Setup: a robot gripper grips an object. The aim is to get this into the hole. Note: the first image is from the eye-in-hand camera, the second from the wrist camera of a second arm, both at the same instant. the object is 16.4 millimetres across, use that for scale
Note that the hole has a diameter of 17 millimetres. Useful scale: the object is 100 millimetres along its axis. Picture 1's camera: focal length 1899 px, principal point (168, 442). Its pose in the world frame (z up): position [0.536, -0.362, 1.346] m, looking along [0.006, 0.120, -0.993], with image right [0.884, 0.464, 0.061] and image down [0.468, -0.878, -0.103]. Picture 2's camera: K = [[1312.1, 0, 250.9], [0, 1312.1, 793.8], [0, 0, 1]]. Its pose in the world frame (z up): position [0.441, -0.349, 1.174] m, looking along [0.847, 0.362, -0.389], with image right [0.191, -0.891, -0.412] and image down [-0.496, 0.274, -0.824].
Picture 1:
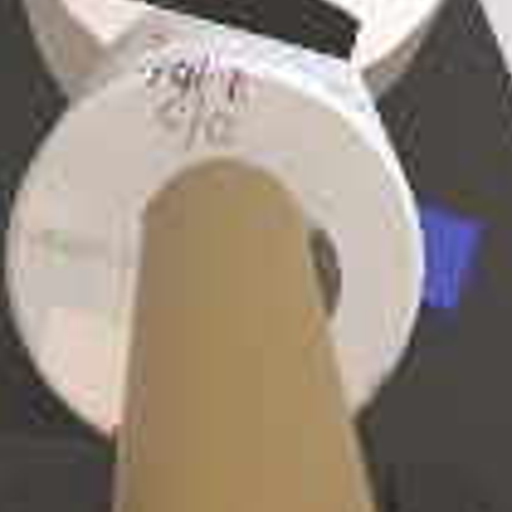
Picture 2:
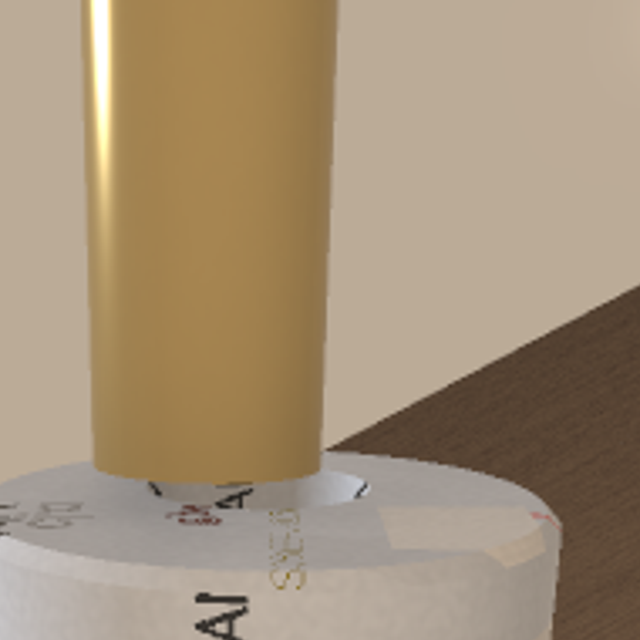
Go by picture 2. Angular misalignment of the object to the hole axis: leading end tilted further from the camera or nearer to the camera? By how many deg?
2.0 degrees nearer

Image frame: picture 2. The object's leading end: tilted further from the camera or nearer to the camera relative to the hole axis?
nearer

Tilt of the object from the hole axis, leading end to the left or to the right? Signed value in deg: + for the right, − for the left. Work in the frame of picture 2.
-0.8

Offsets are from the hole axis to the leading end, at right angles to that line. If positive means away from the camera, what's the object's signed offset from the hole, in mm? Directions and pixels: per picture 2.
-5 mm

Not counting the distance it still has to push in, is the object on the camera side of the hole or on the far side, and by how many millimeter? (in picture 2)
On the camera side, 5 mm.

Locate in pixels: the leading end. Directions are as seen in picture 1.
(223, 239)

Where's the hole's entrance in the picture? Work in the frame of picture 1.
(258, 281)

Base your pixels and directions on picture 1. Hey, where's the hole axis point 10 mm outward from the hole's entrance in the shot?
(258, 304)

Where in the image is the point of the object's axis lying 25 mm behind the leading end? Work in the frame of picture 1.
(227, 303)

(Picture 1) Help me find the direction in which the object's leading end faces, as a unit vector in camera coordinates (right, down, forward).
[0.01, -0.33, 0.94]

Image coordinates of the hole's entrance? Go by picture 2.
(258, 485)

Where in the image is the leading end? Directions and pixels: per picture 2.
(207, 465)

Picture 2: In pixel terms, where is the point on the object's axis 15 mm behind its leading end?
(208, 239)

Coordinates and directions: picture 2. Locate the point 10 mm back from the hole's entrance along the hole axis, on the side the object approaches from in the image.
(259, 347)

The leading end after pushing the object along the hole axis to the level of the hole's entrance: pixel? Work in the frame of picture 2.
(207, 498)

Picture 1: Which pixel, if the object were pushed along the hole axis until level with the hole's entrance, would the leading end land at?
(223, 234)

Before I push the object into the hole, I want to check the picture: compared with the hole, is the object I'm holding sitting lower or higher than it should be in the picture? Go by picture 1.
higher
